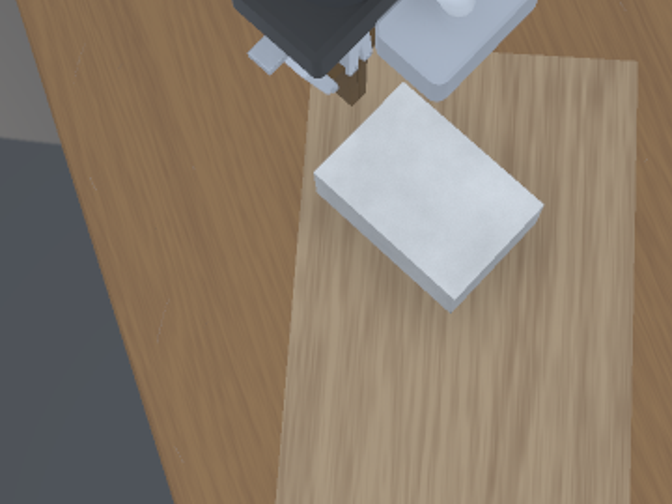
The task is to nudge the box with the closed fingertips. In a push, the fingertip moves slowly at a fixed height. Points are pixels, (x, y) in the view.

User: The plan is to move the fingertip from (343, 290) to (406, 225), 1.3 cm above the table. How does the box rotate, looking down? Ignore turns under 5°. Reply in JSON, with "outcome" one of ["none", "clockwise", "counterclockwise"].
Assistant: {"outcome": "none"}
